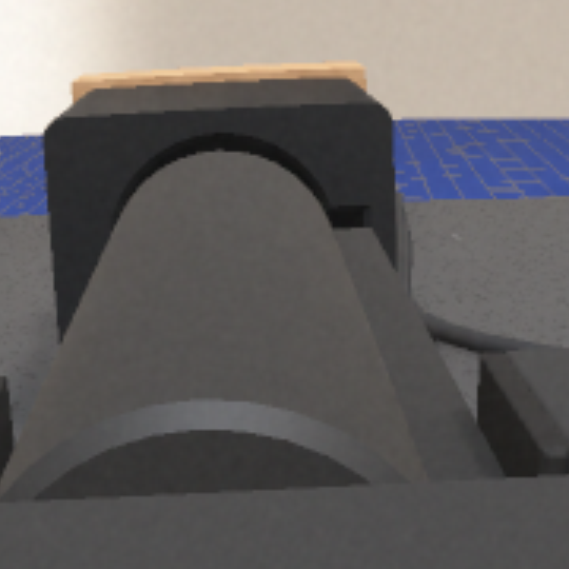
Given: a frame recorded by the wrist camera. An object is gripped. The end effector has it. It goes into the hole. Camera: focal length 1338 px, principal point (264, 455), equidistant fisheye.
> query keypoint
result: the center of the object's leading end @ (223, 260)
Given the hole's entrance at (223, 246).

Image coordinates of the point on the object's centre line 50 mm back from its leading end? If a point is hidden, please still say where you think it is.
(219, 372)
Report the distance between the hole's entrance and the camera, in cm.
18.2 cm
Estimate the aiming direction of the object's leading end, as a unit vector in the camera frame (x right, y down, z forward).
[-0.02, -0.35, 0.94]
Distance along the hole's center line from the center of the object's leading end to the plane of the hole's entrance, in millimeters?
Hard to tell when looking along the axis: probably 0 to 14 mm. A look from the side would help.
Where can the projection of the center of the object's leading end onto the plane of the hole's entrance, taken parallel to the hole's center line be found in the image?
(223, 245)
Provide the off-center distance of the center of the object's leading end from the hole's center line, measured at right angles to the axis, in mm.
0.1 mm
